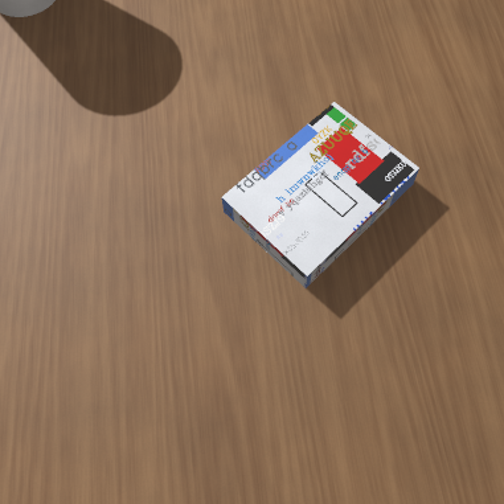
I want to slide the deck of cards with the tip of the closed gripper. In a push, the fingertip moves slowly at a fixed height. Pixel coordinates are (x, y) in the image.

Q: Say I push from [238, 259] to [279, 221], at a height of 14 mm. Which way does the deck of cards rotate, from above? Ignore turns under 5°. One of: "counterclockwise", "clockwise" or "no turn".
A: no turn
